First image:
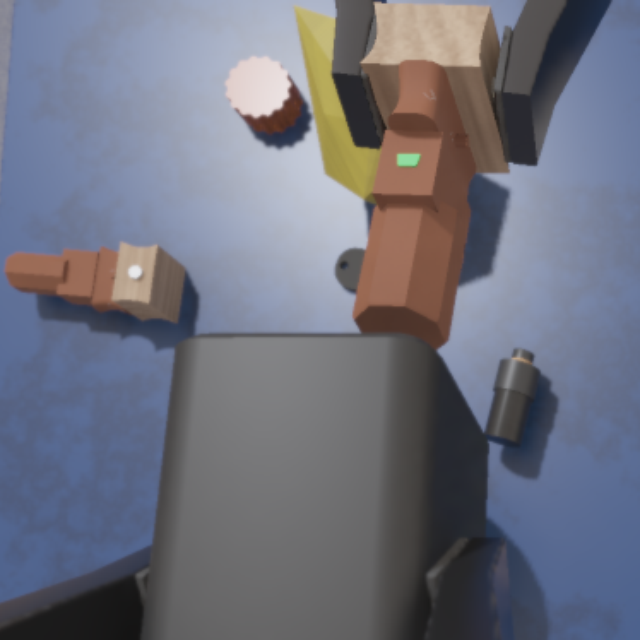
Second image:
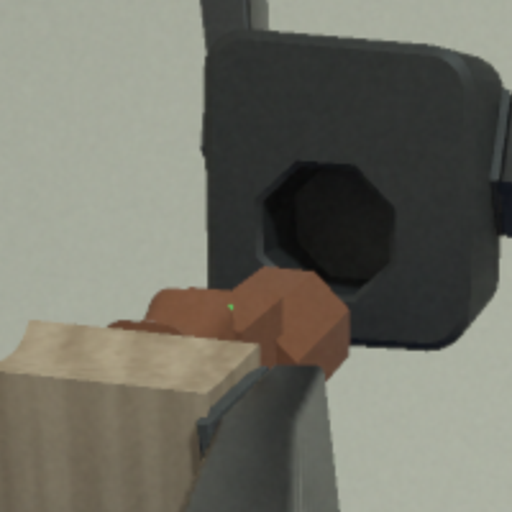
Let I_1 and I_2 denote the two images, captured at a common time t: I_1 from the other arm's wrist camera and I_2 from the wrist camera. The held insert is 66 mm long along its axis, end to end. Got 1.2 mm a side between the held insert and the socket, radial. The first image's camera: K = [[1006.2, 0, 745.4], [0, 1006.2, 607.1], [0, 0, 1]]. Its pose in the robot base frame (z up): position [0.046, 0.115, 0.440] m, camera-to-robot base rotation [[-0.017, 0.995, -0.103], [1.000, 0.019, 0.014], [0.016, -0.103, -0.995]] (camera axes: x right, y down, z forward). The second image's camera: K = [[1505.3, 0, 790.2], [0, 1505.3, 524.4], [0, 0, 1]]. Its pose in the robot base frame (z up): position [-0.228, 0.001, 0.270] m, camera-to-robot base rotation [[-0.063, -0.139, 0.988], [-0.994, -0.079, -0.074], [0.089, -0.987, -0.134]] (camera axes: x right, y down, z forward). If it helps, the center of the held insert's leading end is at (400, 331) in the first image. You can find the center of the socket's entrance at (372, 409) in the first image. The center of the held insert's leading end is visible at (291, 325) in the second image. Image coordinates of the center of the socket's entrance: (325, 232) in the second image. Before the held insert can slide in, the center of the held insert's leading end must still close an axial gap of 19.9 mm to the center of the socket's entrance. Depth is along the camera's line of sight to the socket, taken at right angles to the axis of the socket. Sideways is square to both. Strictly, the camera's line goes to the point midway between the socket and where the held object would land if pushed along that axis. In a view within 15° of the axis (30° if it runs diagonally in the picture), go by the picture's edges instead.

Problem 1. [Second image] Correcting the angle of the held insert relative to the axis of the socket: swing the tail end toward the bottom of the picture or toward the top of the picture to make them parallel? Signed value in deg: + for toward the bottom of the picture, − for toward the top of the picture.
-7
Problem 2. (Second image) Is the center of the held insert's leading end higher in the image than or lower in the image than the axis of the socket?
lower
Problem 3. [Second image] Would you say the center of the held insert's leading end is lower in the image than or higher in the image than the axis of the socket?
lower
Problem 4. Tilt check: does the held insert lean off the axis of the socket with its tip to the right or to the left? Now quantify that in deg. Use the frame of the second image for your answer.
4° right
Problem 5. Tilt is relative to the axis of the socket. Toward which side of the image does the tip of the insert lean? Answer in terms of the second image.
Right
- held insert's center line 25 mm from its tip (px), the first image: (421, 222)
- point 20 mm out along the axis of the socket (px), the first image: (379, 300)
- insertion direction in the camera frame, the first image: [0.02, 0.97, -0.23]
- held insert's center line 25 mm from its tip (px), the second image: (230, 381)
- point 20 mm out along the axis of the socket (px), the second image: (294, 244)
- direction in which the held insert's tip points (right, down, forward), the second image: [-0.02, -0.39, 0.92]
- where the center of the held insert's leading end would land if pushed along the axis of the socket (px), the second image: (322, 305)
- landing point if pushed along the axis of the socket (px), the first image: (394, 434)
